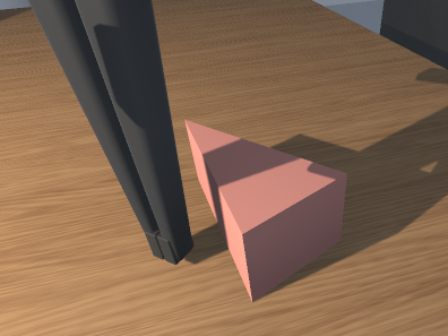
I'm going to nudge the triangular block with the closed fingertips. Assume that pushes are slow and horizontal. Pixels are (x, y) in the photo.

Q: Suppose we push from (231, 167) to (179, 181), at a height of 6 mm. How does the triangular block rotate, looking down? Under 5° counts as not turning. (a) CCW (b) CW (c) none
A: a
